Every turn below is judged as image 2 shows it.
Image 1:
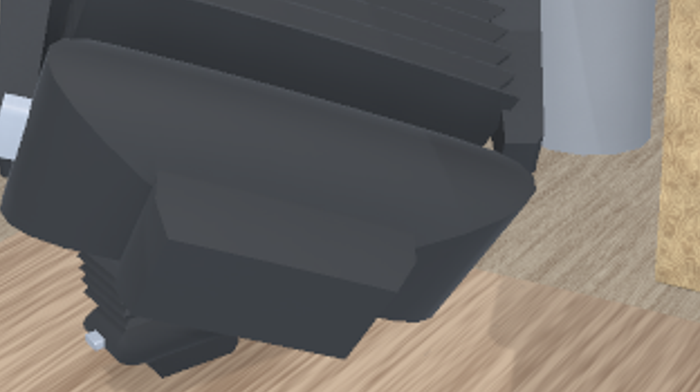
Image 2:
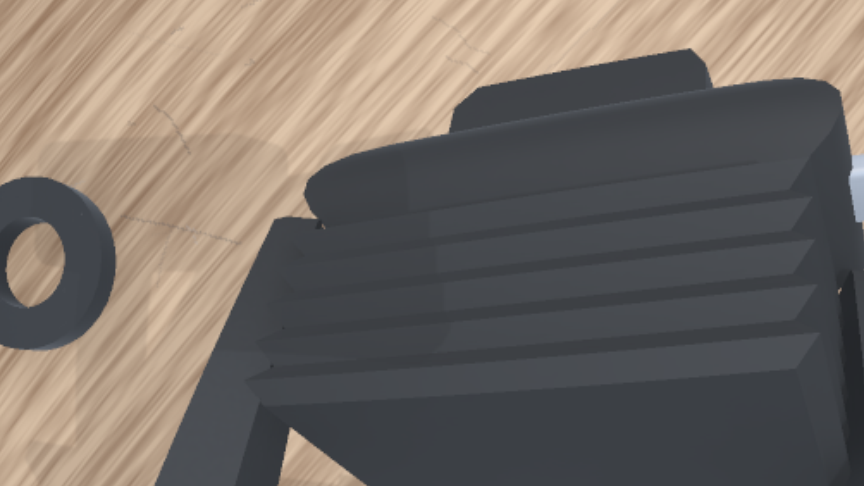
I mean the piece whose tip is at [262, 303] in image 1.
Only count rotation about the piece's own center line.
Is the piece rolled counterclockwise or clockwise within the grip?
Counterclockwise
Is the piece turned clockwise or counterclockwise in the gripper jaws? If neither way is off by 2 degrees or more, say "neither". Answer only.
Counterclockwise
